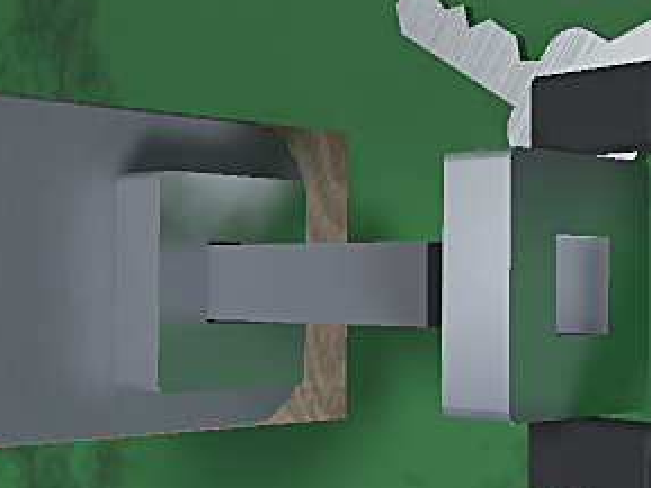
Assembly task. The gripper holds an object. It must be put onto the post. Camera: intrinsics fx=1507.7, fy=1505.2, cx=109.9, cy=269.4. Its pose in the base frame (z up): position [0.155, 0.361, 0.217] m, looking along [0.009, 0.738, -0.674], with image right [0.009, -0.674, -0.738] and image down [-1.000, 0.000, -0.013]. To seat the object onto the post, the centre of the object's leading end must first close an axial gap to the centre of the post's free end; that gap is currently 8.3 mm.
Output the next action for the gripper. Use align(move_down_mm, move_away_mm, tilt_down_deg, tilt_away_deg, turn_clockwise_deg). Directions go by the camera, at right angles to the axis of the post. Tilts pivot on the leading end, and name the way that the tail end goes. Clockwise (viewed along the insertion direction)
align(0.0, 0.0, 0, 0, 0)
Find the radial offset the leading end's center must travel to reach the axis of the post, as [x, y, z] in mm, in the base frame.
[0.0, 0.0, 0.0]
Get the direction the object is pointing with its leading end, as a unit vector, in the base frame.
[0.00, 1.00, 0.00]
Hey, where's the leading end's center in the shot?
(515, 285)
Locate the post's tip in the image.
(452, 284)
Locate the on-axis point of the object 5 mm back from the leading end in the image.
(555, 285)
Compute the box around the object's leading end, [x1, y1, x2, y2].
[439, 150, 583, 418]
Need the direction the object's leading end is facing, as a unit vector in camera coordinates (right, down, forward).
[-0.67, 0.00, 0.74]
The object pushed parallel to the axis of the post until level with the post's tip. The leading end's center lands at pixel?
(452, 284)
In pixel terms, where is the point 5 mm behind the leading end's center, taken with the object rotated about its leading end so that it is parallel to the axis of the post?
(555, 285)
